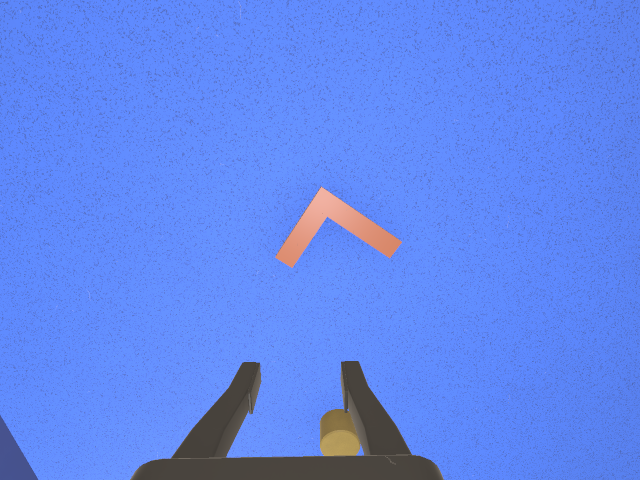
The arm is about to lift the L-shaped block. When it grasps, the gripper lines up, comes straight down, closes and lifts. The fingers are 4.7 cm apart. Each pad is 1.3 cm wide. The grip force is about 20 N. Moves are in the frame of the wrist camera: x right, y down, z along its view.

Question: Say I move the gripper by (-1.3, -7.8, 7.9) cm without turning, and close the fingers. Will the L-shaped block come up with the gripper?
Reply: Yes
